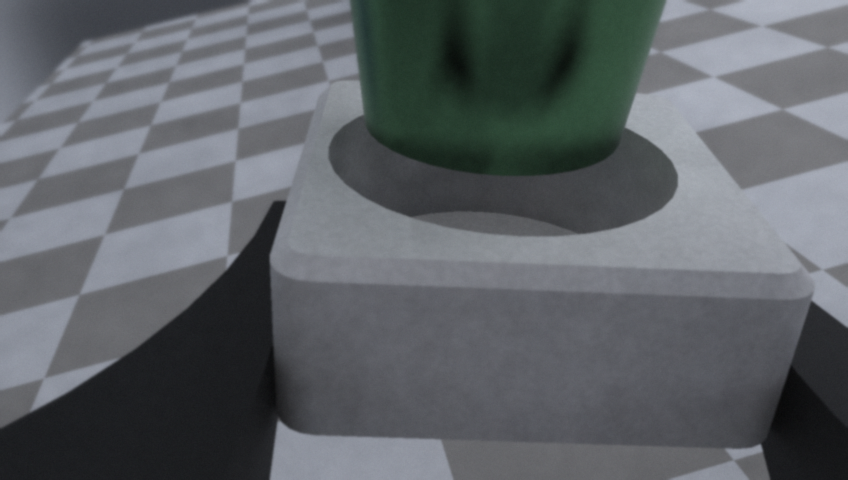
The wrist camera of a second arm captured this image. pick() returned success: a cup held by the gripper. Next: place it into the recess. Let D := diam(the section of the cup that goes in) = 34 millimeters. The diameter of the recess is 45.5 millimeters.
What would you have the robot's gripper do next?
It's lined up and straight, so guide it straight in.
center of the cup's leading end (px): [491, 123]
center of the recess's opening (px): [501, 154]
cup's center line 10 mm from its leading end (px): [498, 50]
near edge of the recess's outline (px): [495, 234]
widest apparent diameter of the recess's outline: 350 px
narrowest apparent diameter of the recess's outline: 136 px
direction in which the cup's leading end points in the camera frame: [-0.05, 0.88, 0.48]
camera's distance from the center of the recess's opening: 11.1 cm
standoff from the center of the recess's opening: 0.0029 m
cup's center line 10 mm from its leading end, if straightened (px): [498, 50]
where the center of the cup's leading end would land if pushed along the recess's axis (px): [489, 143]
